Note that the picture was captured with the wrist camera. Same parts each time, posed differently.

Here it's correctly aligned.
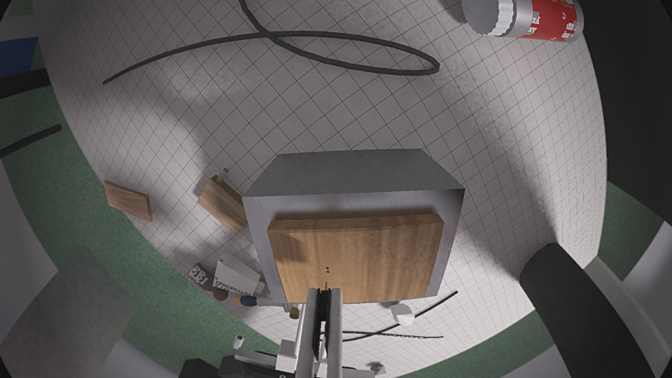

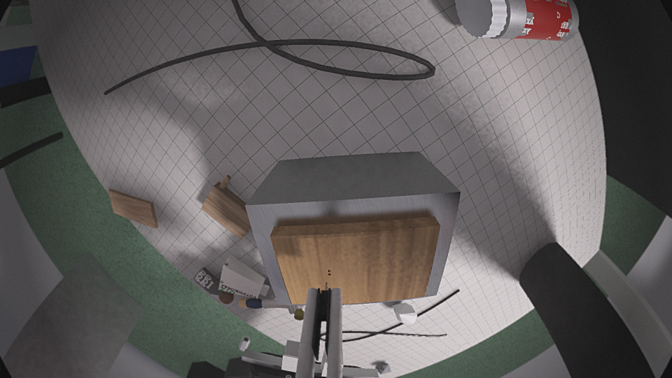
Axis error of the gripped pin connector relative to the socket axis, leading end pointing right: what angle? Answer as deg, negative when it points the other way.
0
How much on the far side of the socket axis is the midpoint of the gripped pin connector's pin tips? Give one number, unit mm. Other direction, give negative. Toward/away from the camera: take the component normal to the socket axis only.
-4.7
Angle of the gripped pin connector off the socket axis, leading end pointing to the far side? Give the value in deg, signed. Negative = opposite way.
0
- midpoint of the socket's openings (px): (329, 272)
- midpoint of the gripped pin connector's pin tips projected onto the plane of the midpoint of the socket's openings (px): (327, 266)

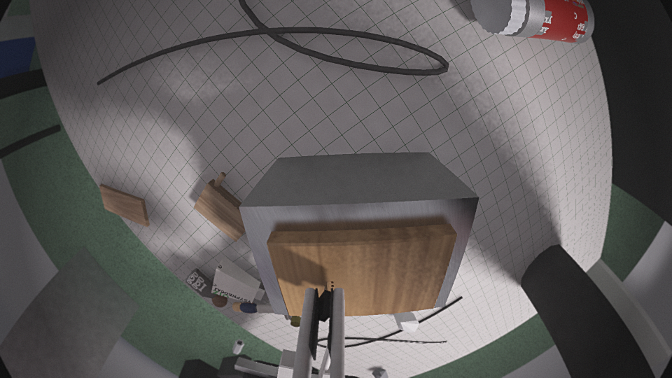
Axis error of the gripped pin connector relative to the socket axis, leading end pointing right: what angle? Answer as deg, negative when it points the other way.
0
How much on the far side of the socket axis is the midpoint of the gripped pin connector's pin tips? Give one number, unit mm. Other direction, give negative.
0.2
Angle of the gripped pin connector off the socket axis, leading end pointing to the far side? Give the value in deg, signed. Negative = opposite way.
0
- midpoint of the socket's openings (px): (332, 284)
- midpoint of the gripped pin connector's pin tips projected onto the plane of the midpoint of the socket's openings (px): (326, 284)

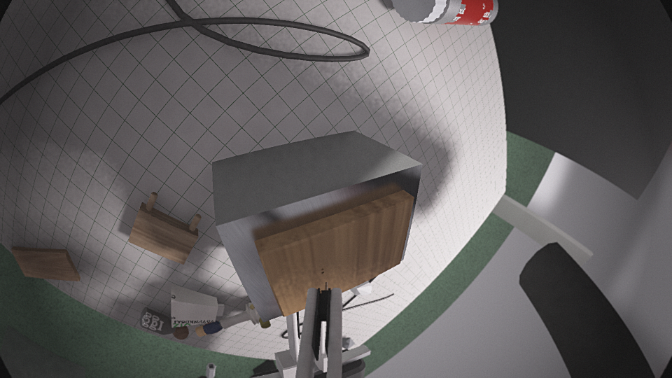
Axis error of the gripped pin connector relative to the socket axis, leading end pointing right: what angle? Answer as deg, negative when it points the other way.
26
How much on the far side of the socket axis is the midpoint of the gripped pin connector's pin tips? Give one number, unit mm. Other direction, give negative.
-0.8
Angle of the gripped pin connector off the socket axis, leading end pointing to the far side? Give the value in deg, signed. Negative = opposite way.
15
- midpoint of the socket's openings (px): (322, 271)
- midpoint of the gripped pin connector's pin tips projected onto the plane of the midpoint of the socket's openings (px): (318, 272)

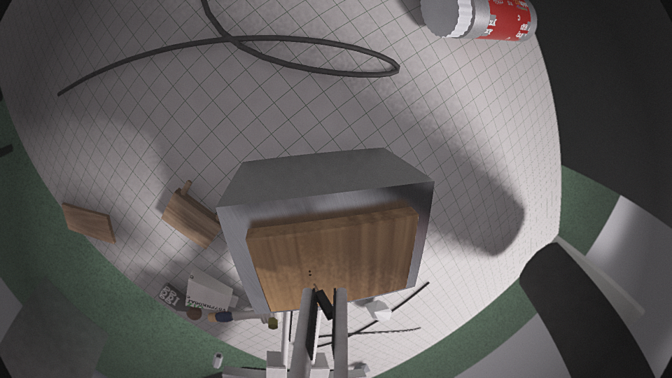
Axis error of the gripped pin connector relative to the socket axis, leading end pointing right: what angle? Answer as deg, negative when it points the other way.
-14
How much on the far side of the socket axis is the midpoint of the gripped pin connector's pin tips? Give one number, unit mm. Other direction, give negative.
0.2
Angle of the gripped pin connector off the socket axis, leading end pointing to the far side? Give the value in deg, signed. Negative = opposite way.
1
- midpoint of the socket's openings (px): (310, 273)
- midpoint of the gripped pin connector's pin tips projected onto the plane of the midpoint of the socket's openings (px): (312, 273)

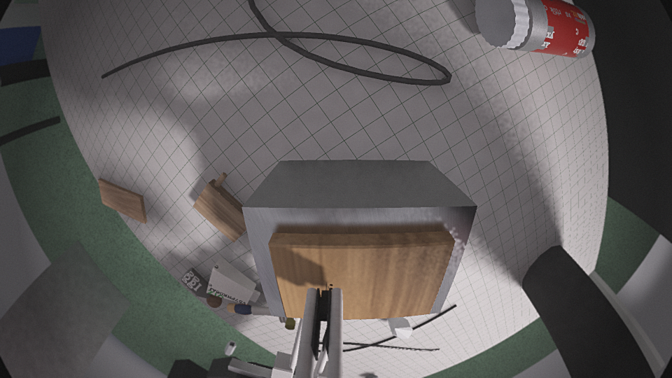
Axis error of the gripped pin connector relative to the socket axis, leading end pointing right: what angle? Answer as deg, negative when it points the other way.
3
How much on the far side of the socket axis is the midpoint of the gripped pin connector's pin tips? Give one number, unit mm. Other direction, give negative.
-1.6
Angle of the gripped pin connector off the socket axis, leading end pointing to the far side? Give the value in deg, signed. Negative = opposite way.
0
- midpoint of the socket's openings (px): (331, 287)
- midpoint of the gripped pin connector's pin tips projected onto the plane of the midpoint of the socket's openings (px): (327, 284)

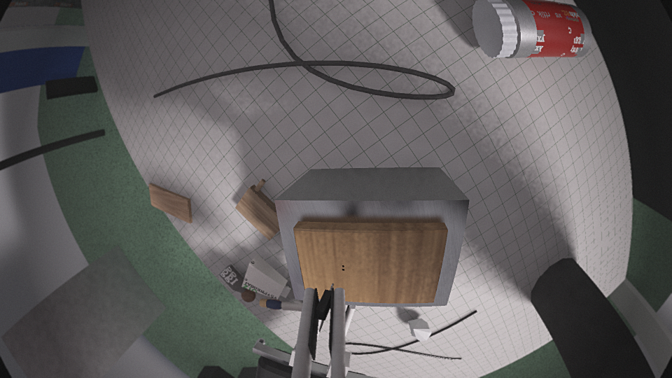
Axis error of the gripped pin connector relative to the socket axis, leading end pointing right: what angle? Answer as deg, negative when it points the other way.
4
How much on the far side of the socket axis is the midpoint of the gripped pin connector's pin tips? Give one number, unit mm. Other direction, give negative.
-7.1
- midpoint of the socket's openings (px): (343, 268)
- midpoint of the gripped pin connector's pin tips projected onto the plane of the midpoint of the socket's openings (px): (341, 257)
